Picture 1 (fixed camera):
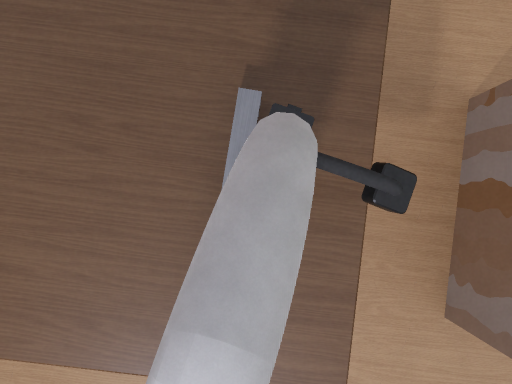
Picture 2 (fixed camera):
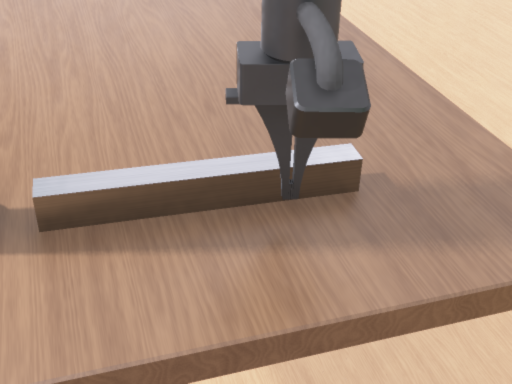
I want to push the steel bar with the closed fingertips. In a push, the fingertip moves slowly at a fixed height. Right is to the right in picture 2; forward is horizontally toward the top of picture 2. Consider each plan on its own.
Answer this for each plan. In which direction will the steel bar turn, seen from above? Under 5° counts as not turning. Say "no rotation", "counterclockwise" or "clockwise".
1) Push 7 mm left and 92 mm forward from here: counterclockwise
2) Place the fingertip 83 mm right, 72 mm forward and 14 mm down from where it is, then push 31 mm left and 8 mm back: no rotation
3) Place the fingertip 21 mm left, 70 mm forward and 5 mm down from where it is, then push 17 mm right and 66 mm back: clockwise
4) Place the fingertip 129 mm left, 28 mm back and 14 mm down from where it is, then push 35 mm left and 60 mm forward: clockwise
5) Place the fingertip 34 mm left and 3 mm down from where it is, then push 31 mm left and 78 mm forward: counterclockwise
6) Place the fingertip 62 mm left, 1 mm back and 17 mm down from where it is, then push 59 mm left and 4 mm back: no rotation
